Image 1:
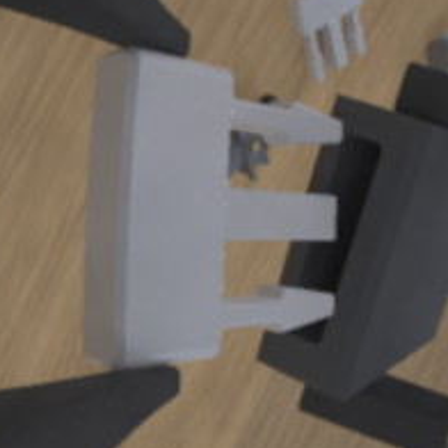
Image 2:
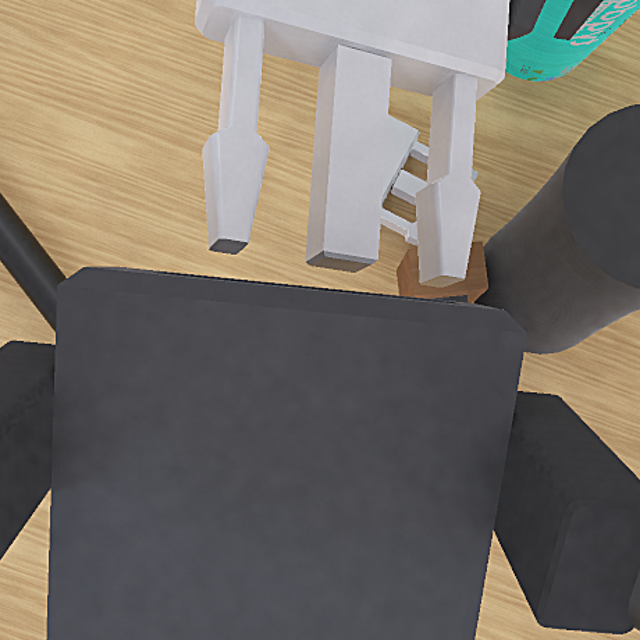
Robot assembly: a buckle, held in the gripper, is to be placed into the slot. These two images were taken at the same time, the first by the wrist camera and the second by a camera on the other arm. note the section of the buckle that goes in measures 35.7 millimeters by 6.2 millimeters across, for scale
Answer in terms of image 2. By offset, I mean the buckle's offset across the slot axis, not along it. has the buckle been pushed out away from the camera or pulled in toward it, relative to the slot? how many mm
pushed out away from the camera, 1.9 mm

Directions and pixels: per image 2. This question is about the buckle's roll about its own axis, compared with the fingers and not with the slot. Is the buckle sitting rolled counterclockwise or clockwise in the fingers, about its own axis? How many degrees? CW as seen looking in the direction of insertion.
3° clockwise

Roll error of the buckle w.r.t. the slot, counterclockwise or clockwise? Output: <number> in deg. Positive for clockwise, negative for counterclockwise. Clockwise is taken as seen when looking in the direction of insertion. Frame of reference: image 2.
-18

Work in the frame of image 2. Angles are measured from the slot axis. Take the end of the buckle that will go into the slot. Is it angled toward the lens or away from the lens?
Toward the lens

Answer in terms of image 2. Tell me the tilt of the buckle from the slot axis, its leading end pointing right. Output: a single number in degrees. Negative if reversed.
2

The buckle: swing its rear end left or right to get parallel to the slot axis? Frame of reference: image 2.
right

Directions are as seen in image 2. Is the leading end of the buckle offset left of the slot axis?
no

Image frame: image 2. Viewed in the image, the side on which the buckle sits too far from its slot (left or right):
Right
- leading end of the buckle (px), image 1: [322, 217]
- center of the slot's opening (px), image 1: [331, 241]
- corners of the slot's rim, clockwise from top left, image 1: [345, 131], [384, 144], [319, 347], [283, 330]
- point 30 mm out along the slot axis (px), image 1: [241, 255]
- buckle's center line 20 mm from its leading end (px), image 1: [236, 214]
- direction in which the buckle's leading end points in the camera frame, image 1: [0.52, 0.04, 0.85]
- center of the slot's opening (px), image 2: [307, 287]
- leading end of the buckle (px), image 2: [340, 265]
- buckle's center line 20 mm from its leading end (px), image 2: [351, 105]
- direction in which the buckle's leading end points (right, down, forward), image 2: [-0.07, 1.00, -0.04]
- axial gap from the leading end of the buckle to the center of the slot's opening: 3.1 mm
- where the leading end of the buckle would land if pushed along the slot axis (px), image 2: [337, 290]
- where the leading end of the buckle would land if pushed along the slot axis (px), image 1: [329, 216]
